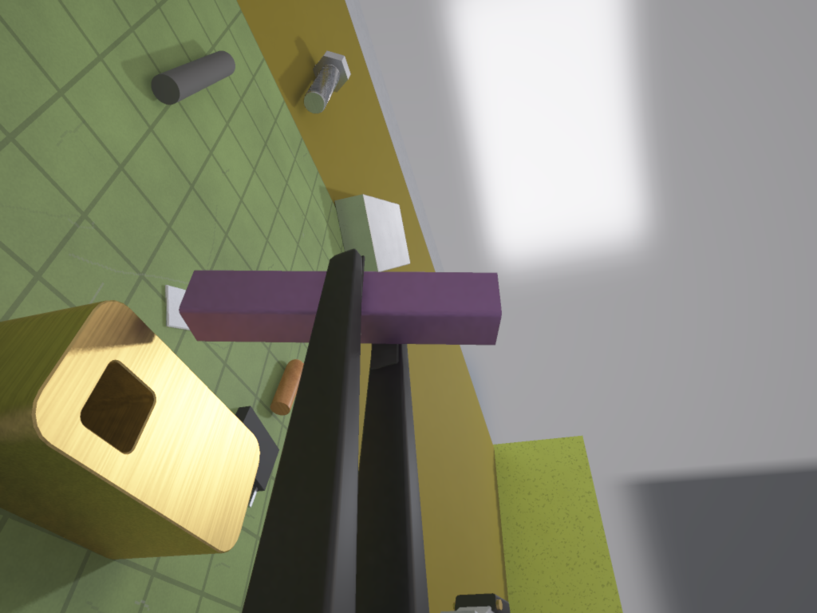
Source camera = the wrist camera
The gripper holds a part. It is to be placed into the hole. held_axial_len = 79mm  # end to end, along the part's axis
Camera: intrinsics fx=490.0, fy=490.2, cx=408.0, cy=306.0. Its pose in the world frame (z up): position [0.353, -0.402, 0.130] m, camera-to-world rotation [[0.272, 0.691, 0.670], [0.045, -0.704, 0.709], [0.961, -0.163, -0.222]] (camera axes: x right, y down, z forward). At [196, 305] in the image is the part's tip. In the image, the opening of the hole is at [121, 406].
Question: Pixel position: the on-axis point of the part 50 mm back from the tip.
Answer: [383, 307]

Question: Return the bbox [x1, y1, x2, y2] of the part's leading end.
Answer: [177, 267, 213, 343]

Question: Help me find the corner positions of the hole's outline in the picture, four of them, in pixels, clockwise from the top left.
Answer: [113, 357], [158, 396], [129, 456], [77, 419]

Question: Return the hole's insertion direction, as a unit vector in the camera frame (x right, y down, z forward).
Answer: [-0.96, 0.16, 0.22]

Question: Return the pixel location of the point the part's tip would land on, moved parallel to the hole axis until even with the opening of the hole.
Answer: [168, 311]

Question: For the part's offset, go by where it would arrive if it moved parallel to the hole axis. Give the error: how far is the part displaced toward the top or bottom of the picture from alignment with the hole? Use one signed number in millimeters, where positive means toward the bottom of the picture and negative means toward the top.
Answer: -21.5 mm

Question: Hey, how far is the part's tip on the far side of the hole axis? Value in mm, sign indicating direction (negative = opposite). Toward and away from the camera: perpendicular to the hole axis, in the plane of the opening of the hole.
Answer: 20.4

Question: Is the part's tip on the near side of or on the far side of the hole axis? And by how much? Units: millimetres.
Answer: far side, 20.4 mm

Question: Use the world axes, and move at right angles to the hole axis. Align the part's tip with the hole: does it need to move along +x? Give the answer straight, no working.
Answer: yes

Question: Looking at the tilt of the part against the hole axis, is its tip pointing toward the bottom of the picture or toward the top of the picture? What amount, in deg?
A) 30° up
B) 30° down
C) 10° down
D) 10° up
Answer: D

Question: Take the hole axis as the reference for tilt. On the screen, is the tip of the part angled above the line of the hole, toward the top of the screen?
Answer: Yes

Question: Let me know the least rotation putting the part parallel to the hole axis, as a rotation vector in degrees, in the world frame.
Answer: [1, -15, 0]

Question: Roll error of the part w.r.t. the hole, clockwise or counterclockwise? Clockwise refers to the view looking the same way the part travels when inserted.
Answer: counterclockwise

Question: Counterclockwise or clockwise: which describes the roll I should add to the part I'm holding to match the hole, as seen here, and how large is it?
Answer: Clockwise, 6°.

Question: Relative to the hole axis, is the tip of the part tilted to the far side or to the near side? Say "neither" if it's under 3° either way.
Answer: near side

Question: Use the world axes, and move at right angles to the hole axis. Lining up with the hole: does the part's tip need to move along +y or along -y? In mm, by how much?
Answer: -y, 29.6 mm

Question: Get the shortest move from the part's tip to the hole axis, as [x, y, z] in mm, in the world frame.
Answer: [1.4, -29.6, 0.0]
